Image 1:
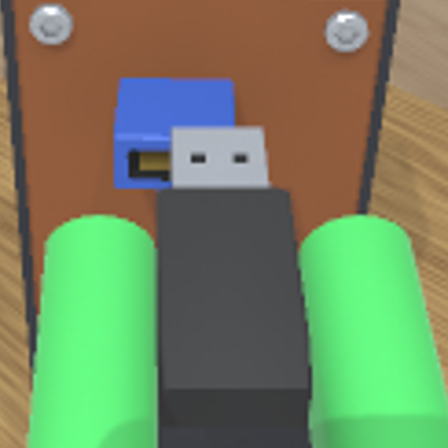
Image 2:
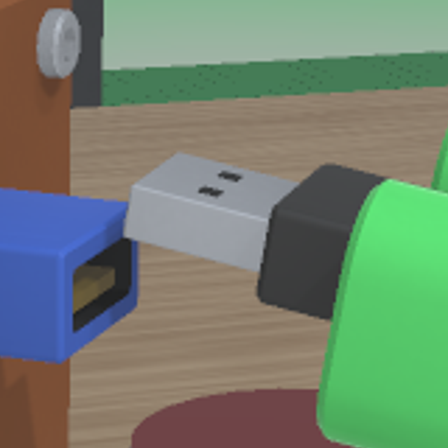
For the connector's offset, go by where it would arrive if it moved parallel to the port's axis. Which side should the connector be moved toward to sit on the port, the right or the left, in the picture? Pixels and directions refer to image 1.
left
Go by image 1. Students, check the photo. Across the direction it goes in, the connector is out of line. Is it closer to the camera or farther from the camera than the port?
Closer
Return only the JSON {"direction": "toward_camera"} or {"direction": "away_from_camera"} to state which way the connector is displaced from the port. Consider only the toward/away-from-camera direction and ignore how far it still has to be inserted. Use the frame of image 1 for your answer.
{"direction": "toward_camera"}
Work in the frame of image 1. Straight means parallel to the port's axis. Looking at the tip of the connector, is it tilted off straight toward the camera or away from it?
Toward
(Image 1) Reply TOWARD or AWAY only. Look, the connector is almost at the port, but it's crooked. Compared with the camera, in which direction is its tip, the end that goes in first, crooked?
TOWARD
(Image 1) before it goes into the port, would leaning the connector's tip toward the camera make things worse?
yes
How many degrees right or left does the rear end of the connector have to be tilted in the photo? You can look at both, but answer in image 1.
2° left.
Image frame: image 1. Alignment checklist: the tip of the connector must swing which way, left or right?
right
